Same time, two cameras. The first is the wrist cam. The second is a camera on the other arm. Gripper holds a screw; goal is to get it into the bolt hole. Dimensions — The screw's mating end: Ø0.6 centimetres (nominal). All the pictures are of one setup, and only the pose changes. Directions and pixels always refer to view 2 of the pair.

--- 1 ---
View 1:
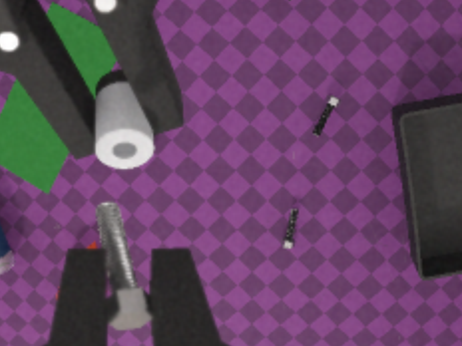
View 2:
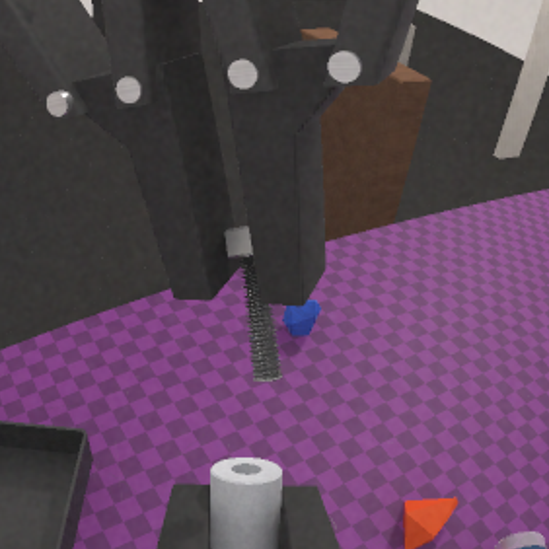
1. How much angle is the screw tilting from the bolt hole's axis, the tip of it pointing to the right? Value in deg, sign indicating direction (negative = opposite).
9
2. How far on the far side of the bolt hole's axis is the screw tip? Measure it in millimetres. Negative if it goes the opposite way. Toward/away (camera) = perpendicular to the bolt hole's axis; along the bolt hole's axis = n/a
-3
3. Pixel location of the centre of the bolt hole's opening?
(246, 468)

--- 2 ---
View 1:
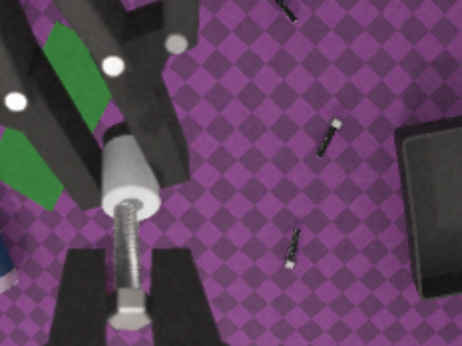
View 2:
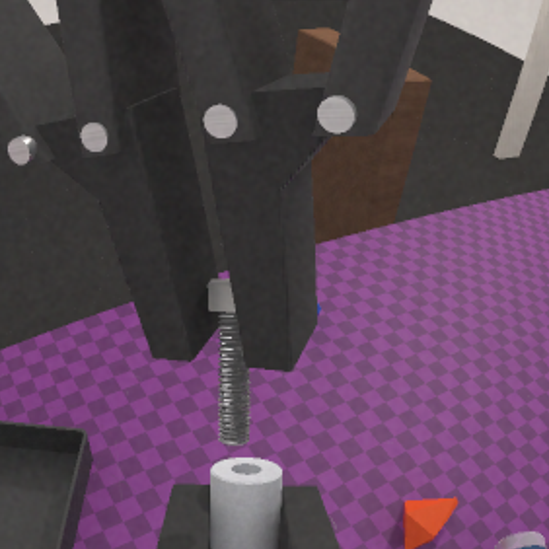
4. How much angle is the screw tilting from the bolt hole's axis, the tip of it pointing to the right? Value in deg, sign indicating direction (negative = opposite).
1
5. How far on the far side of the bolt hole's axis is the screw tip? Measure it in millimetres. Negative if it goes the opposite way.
-12
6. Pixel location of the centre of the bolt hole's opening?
(246, 468)

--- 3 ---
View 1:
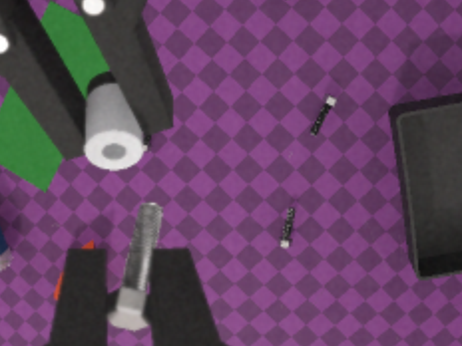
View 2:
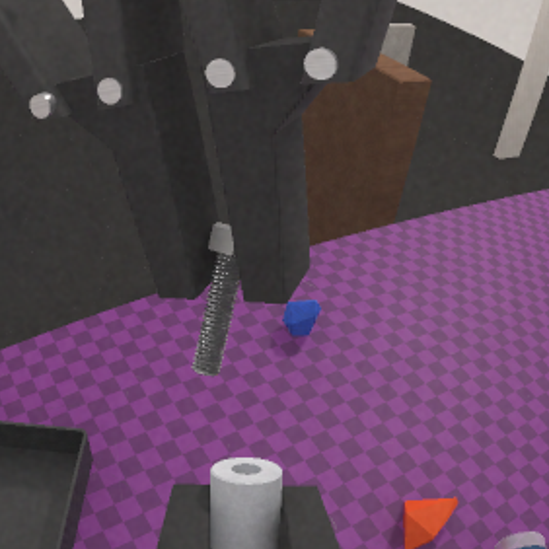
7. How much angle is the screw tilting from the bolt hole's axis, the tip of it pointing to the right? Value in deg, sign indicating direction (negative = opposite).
-12
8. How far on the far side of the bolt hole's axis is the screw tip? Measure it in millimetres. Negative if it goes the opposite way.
1
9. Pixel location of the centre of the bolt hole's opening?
(246, 468)

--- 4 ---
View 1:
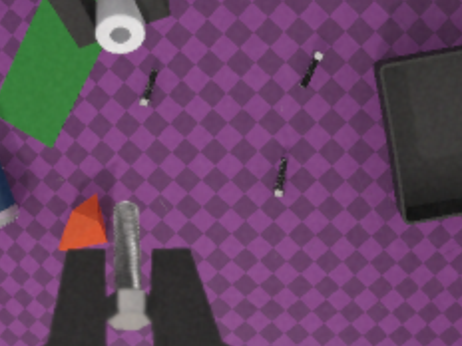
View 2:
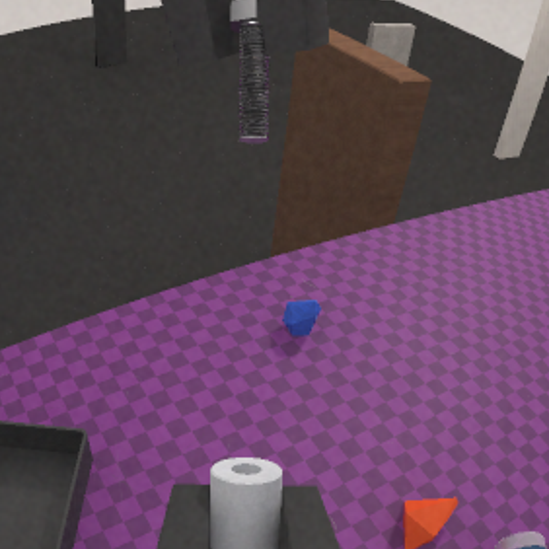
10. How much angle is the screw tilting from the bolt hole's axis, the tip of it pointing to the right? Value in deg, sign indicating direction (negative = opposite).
0
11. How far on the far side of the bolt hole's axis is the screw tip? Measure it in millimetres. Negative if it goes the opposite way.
0
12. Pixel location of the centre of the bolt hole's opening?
(246, 468)

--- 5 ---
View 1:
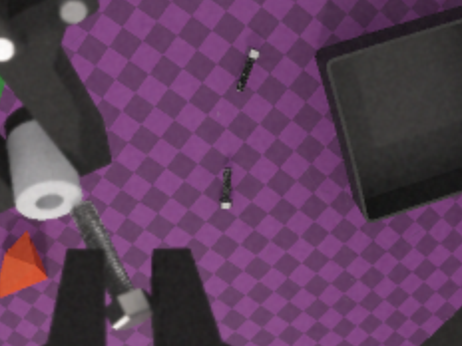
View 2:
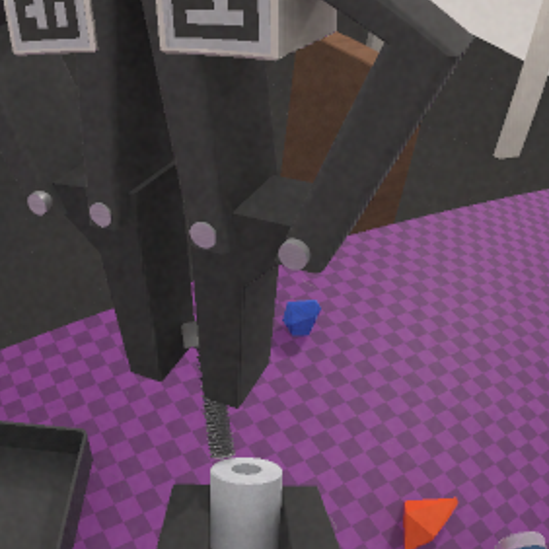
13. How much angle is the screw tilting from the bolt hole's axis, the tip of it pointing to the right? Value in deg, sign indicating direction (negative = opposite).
9
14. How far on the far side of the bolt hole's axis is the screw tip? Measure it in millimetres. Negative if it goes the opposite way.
6
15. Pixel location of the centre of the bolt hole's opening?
(246, 468)
